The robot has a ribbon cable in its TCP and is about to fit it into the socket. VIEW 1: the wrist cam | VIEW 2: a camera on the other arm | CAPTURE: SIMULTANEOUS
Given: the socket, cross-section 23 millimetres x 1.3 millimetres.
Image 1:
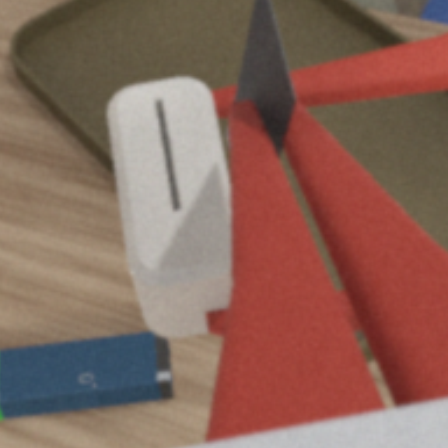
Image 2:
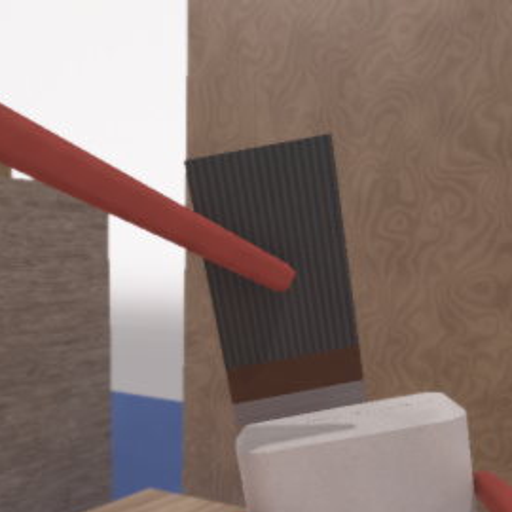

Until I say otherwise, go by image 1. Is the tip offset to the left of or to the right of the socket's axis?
right
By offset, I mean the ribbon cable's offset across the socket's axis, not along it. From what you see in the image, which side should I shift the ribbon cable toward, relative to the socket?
The left
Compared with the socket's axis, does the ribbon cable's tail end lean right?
yes
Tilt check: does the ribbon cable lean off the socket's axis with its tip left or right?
left
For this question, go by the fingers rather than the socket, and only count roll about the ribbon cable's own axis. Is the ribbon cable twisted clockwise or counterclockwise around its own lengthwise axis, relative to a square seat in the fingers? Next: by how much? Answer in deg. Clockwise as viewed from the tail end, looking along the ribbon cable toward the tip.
0°
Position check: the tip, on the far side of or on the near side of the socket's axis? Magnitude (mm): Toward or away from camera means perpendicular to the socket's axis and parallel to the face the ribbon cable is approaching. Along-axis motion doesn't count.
12 mm to the near side
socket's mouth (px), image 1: (167, 153)
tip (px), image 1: (239, 191)
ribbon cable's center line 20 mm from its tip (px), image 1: (255, 124)
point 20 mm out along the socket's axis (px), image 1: (155, 87)
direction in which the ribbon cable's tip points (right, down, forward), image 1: [-0.08, 0.51, 0.86]
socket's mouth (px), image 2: (366, 411)
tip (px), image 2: (301, 414)
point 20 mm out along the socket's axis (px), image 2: (351, 299)
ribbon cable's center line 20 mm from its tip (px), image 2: (282, 296)
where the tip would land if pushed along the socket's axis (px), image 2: (305, 435)
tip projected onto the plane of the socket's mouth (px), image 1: (240, 202)
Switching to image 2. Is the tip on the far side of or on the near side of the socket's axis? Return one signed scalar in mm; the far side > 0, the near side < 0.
-12
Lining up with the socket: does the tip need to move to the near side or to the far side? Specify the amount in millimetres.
12 mm to the far side
